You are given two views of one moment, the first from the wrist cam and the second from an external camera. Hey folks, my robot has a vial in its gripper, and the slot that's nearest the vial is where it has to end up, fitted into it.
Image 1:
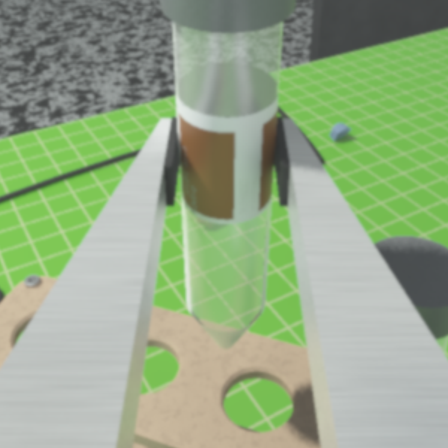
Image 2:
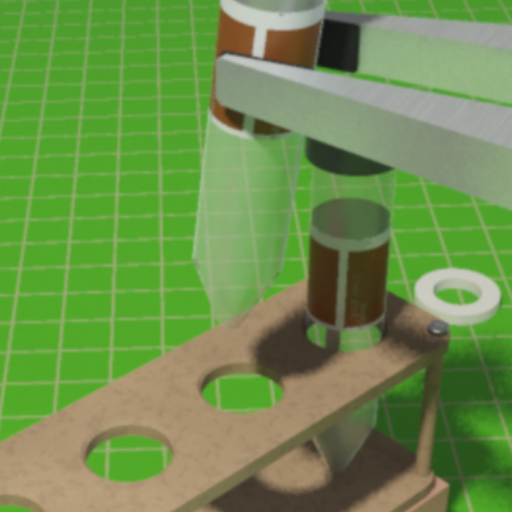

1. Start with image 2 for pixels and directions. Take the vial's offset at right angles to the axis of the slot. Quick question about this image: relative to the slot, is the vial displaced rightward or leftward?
It's displaced leftward.

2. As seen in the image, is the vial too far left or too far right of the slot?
Too far left

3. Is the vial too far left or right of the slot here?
left

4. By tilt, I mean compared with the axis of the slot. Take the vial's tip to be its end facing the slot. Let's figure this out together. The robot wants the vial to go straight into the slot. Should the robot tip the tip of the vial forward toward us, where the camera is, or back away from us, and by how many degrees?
Forward toward us, 3.0 degrees.

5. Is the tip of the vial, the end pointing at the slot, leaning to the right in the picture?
No

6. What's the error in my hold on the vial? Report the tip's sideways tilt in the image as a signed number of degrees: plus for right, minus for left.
-6.3°

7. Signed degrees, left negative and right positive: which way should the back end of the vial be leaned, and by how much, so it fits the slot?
-6.3°

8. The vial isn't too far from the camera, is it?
No, it isn't.

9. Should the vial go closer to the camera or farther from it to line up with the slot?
Farther

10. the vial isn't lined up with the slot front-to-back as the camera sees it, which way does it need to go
back, away from the camera
